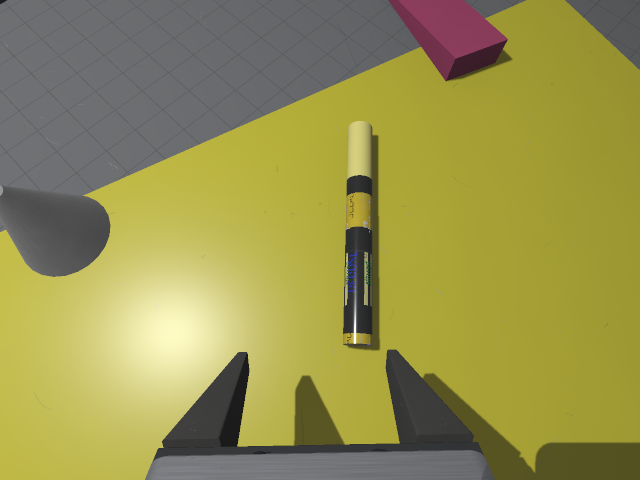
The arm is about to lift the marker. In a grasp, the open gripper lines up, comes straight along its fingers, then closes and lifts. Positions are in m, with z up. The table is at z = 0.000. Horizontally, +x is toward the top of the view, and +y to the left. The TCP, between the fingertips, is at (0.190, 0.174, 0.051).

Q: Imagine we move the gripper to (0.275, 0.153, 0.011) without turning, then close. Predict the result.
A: It's held firmly, and lifts cleanly.

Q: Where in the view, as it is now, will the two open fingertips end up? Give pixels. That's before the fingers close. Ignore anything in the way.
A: (303, 216) and (401, 215)

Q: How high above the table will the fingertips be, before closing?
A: 0.011 m

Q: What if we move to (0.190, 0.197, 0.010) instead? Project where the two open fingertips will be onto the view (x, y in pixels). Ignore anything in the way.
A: (217, 365) and (330, 363)
